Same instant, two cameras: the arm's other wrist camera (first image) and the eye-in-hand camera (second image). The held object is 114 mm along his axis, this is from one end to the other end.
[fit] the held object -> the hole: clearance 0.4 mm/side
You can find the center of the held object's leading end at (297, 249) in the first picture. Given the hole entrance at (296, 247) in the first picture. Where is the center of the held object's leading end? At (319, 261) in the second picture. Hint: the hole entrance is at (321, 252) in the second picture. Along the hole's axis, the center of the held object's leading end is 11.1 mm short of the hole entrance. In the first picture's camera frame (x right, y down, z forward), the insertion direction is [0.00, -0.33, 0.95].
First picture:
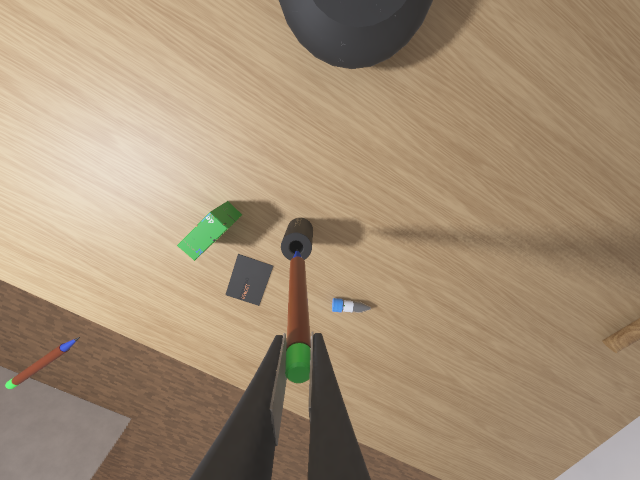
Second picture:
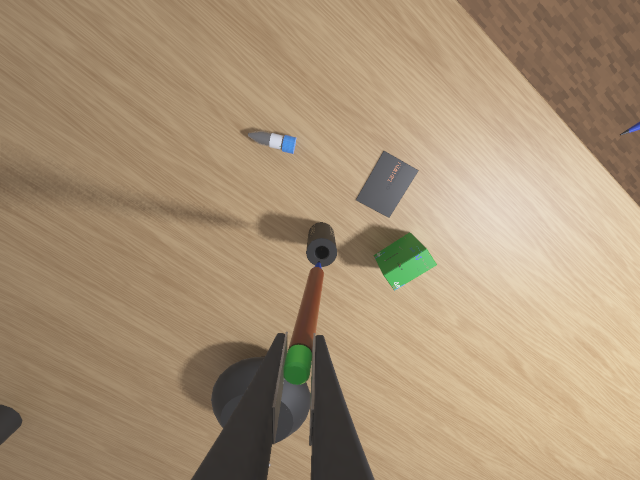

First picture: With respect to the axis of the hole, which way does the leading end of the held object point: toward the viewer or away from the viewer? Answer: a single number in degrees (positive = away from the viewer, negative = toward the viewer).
-1

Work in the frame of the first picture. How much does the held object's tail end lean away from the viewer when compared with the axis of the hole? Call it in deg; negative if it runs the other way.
1

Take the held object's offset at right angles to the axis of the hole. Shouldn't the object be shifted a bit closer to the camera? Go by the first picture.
No

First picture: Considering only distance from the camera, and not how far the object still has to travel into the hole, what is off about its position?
It is too close to the camera

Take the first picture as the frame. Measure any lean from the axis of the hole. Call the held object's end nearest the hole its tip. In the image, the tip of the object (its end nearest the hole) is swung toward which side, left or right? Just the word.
left

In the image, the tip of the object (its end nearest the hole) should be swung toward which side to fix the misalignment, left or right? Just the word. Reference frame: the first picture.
right

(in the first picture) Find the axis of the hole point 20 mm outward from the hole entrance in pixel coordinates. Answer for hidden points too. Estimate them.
(294, 257)

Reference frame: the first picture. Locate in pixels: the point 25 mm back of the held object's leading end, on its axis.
(297, 264)

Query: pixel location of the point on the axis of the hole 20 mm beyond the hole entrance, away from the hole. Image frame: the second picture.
(321, 263)

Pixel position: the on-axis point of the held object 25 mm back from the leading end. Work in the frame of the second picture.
(316, 274)

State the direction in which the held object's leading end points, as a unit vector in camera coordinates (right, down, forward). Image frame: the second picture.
[0.07, -0.28, 0.96]

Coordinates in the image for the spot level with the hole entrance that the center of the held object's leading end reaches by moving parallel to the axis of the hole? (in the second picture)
(319, 255)

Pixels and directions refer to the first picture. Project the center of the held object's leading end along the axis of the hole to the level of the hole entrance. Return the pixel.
(298, 244)

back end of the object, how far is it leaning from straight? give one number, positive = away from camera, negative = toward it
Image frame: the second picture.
-3°
